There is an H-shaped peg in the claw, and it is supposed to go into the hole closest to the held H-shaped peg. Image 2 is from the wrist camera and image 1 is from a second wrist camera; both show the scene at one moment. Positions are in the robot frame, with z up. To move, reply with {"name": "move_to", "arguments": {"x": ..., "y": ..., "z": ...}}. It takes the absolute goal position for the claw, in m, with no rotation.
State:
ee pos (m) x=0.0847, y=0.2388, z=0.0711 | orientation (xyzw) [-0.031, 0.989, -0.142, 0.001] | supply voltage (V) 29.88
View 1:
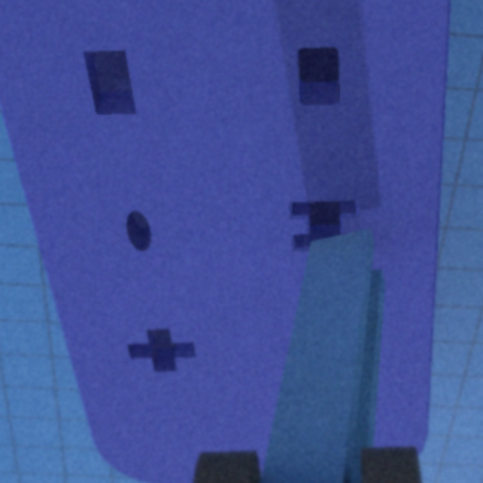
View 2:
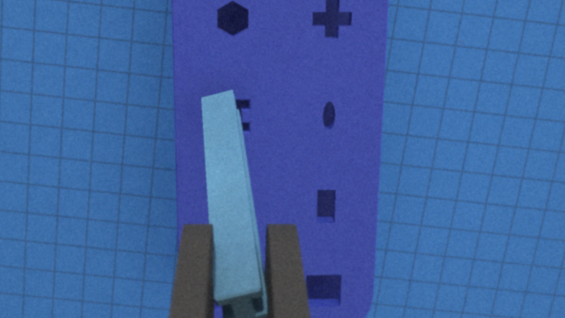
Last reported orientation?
[-0.031, 0.989, -0.142, 0.001]
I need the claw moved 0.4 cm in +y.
{"name": "move_to", "arguments": {"x": 0.0847, "y": 0.2428, "z": 0.0711}}
